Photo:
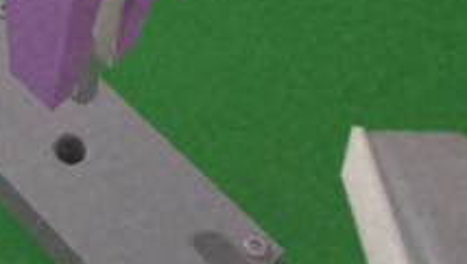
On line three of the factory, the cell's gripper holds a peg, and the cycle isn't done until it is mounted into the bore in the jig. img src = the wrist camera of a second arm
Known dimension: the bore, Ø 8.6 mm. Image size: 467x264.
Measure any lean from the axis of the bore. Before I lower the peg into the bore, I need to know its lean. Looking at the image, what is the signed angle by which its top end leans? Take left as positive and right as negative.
4°

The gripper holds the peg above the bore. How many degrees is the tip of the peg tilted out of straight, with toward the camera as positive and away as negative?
-20°

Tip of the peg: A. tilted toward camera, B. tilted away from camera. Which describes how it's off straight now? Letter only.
B
